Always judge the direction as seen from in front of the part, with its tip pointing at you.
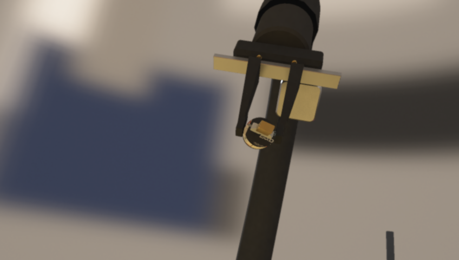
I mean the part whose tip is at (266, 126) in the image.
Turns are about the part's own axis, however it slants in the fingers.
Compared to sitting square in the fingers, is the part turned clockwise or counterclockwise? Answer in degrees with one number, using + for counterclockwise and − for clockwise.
-13.0
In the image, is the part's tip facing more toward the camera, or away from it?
Toward
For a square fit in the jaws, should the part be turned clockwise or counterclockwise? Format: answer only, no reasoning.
Counterclockwise
